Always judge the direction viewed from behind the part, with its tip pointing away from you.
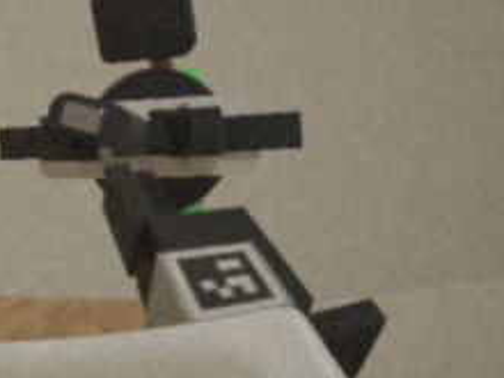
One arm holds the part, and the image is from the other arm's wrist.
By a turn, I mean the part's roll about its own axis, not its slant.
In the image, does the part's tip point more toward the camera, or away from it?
toward

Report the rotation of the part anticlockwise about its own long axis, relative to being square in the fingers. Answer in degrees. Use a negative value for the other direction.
17

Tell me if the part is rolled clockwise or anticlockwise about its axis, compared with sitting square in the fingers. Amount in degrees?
17 degrees anticlockwise
